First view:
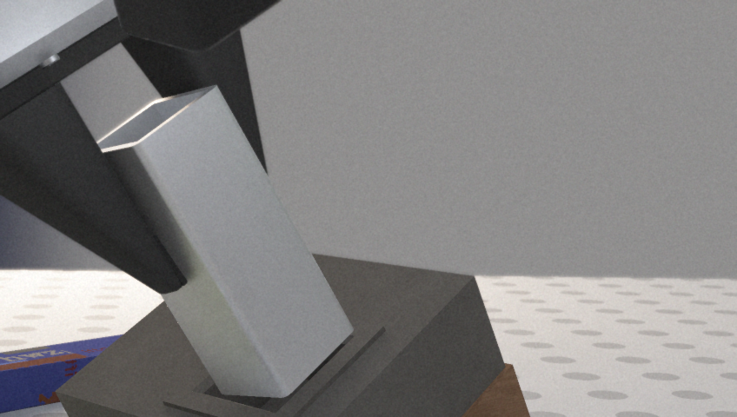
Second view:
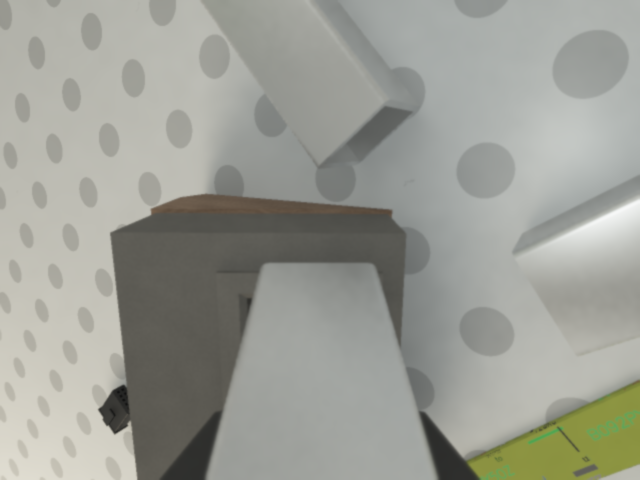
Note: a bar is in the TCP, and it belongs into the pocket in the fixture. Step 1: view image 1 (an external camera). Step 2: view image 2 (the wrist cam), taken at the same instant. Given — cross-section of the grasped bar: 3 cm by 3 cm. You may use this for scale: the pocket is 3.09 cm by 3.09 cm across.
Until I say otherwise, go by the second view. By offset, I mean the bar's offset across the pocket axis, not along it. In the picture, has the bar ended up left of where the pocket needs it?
No

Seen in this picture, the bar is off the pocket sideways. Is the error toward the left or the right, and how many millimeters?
Toward the right, 4.5 mm

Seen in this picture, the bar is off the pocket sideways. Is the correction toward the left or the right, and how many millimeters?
Toward the left, 4.5 mm

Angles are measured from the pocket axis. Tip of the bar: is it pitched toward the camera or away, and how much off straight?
Toward, 10°

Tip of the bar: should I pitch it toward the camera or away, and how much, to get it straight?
Away, 10°

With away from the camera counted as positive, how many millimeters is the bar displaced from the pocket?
-15.2 mm

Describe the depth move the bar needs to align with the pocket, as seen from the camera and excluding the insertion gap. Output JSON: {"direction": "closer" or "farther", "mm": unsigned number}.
{"direction": "farther", "mm": 15.2}
